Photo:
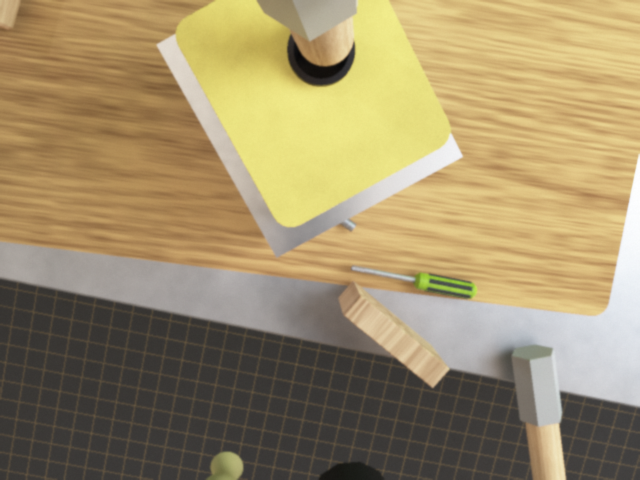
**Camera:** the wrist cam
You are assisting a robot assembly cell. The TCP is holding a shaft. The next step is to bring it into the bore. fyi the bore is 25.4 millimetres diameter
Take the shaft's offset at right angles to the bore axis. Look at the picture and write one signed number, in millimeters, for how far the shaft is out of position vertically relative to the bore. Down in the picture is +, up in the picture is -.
-4 mm
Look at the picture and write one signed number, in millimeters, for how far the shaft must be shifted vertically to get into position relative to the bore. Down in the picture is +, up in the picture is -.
+4 mm
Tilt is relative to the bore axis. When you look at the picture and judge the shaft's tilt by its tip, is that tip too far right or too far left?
The tip is too far right.
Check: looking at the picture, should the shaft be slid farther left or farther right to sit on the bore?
Farther left
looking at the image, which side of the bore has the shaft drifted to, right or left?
right
